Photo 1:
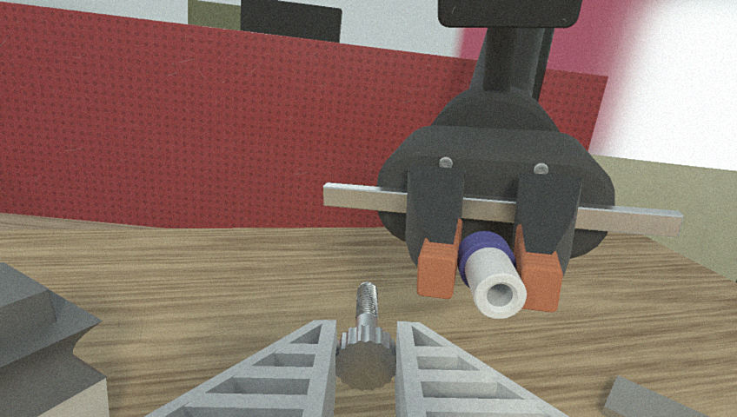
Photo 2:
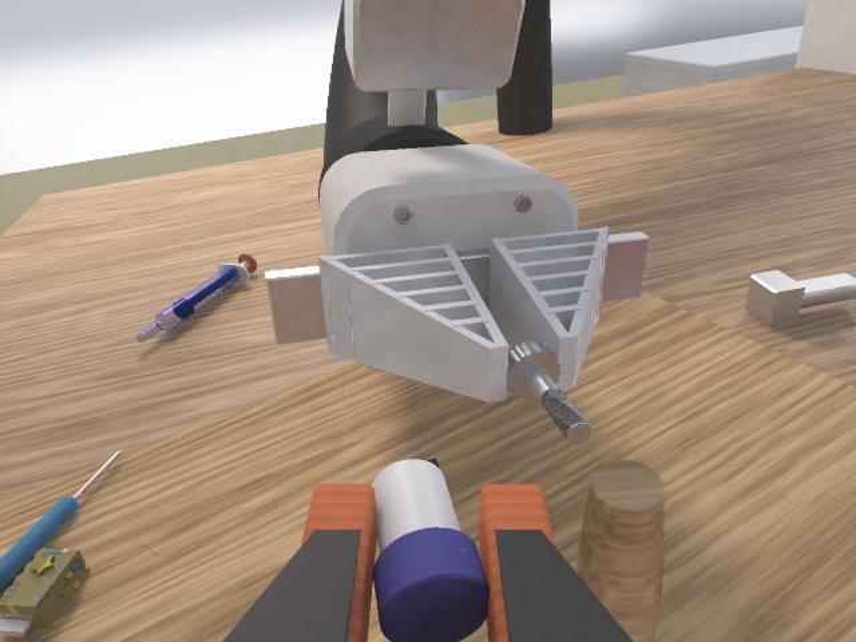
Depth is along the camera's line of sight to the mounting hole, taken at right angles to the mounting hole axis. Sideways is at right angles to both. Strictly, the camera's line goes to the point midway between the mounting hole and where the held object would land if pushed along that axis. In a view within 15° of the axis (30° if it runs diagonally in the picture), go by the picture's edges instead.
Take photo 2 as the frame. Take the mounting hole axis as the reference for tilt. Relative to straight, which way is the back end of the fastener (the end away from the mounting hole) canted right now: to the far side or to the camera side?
Far side
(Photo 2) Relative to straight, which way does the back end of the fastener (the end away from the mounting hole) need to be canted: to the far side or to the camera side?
Camera side
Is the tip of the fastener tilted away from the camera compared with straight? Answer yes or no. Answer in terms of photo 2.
no
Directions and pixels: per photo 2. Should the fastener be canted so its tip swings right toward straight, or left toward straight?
Left
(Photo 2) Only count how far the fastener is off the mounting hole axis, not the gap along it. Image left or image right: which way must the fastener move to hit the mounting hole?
Image left
